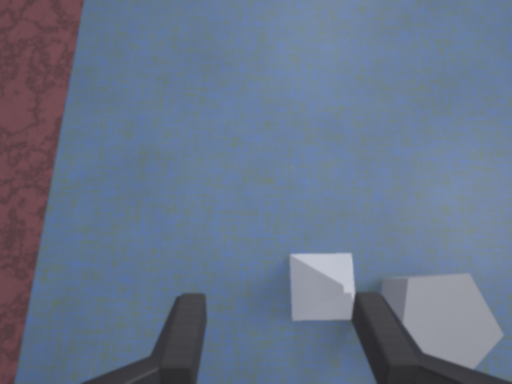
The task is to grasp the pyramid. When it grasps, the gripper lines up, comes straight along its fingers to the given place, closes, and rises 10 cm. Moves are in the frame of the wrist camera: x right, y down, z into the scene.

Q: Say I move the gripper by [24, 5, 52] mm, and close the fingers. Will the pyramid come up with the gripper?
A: Yes.

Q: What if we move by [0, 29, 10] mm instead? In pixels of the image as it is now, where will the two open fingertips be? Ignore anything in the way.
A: [210, 377] and [344, 375]

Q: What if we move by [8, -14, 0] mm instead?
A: [229, 266] and [374, 265]

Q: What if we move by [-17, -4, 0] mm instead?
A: [156, 296] and [302, 295]

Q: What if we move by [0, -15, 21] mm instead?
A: [214, 252] and [336, 251]

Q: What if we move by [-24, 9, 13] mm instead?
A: [147, 321] and [278, 319]

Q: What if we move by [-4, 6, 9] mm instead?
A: [200, 315] and [335, 313]

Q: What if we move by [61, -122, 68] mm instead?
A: [338, 38] and [428, 38]
